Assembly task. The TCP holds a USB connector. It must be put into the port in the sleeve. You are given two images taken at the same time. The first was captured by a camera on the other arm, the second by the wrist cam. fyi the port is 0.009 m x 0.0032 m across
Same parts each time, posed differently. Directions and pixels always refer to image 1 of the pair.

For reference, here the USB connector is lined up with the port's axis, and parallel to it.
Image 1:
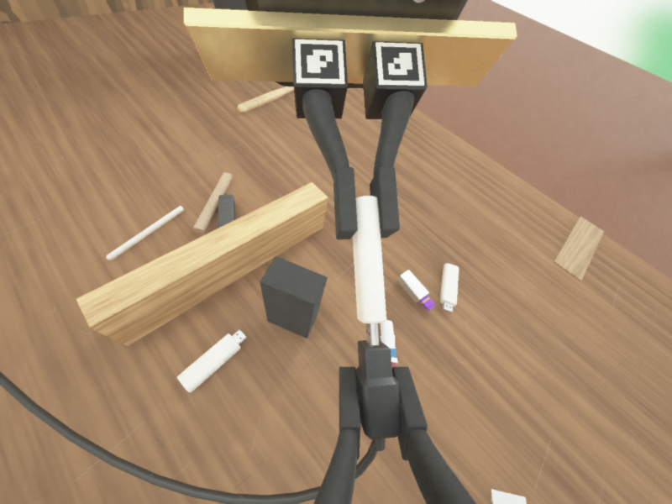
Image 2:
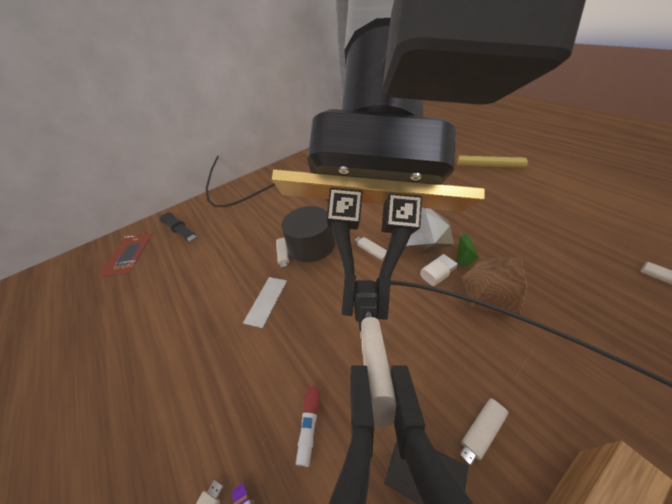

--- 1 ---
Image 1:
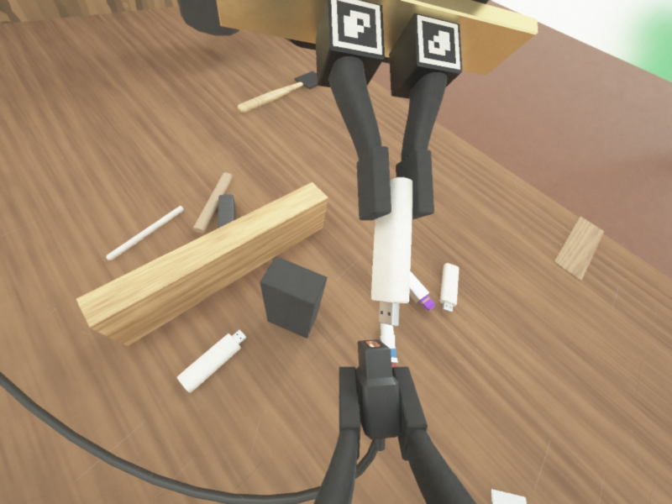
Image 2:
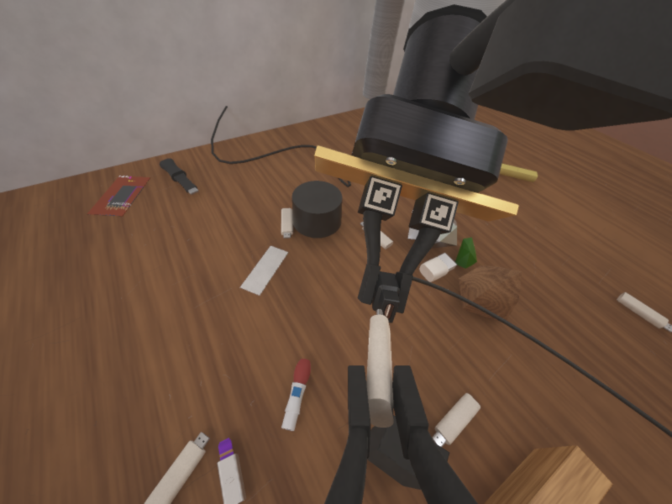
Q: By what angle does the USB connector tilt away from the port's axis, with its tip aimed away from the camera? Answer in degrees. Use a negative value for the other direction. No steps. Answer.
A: -2

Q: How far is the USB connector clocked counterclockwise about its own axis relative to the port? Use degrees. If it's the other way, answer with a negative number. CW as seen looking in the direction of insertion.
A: 22

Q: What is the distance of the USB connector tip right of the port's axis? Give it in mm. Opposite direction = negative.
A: 5

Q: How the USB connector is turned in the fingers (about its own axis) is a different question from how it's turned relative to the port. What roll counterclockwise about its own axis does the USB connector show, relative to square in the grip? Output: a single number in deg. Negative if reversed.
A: 12

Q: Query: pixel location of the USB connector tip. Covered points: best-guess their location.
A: [388, 324]

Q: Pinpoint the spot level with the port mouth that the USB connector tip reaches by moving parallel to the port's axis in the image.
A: [389, 343]

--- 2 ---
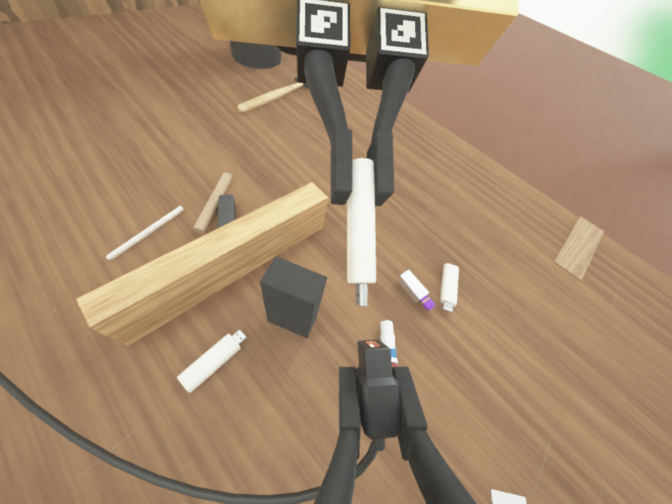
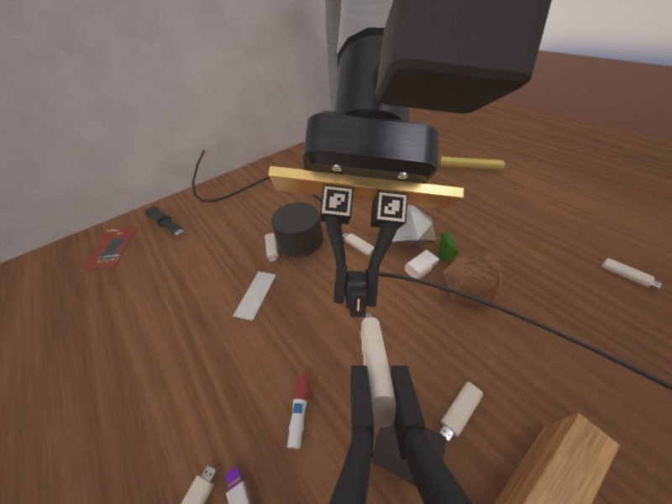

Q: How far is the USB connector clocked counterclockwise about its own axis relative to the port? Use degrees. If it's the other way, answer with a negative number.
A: 2

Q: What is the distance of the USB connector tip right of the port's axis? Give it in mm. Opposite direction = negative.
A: -3

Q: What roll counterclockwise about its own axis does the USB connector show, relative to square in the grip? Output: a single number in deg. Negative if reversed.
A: 0

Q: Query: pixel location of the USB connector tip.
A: [361, 305]

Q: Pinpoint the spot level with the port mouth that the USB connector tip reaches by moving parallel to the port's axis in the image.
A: [363, 345]

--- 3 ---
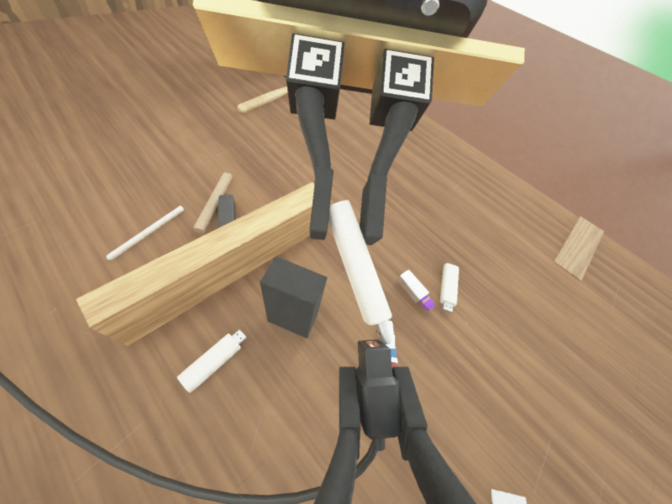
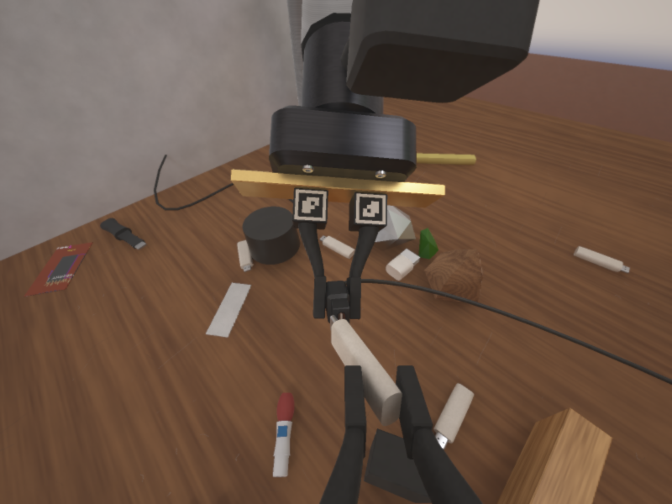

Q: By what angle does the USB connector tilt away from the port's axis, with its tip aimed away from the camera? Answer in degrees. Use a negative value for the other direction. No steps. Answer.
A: 3

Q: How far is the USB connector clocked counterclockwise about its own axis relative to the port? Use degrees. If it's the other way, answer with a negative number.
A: 0

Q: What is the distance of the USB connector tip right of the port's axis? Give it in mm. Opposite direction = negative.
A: 4

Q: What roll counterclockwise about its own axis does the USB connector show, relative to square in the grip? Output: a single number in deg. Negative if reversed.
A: 0

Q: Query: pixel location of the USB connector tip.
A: [385, 341]

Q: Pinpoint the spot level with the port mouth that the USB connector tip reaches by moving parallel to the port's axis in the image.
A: [385, 342]

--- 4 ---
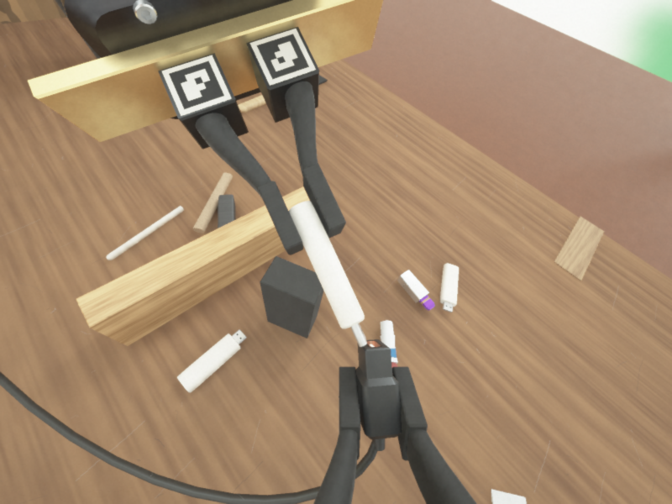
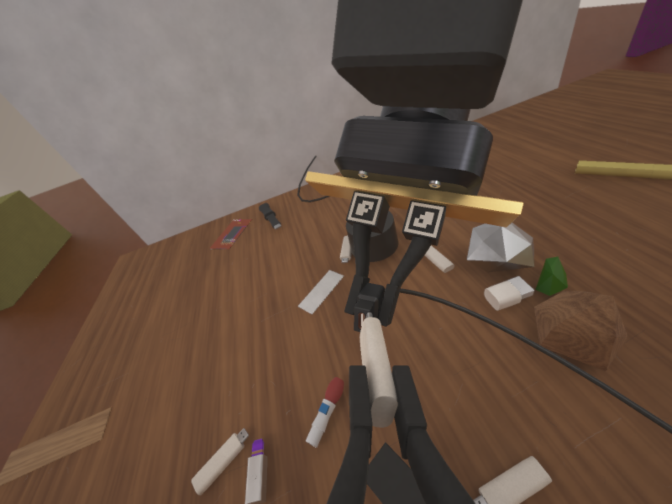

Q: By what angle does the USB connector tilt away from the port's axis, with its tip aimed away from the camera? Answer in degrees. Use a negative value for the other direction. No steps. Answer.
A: 4

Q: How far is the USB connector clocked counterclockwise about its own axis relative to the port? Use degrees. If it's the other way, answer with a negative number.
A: -9

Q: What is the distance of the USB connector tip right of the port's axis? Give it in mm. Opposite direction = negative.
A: -3

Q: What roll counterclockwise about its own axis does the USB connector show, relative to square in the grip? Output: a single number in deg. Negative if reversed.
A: -9

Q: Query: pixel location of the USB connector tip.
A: [363, 342]

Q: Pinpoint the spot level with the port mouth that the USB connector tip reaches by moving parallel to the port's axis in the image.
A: [363, 346]

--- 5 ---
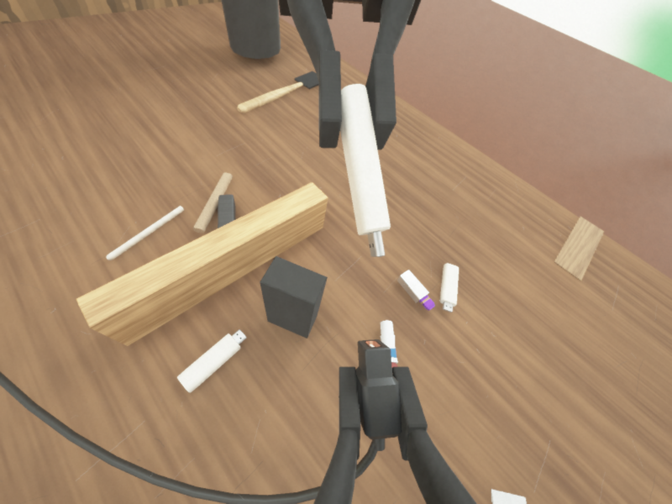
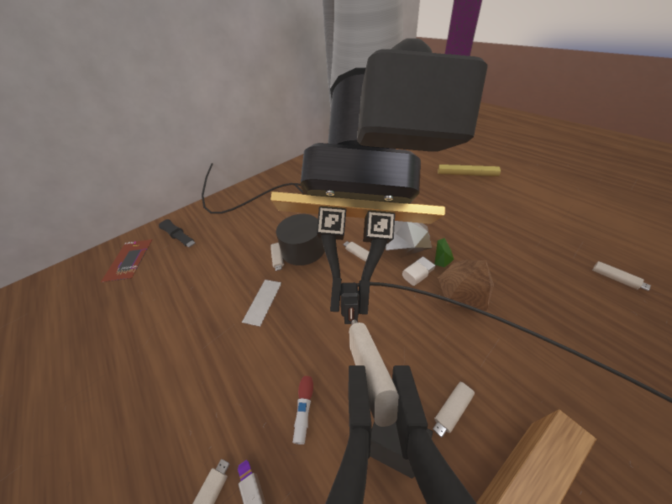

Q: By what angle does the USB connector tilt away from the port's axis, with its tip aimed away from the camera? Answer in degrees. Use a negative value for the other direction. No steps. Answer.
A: 8

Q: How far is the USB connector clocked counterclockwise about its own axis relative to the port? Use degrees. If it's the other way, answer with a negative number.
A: 0

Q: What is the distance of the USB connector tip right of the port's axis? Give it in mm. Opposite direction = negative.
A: 3

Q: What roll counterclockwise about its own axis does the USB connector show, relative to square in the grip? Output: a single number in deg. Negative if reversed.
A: 1

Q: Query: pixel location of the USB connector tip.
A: [377, 256]

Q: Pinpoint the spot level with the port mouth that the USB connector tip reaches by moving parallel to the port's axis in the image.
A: [384, 352]
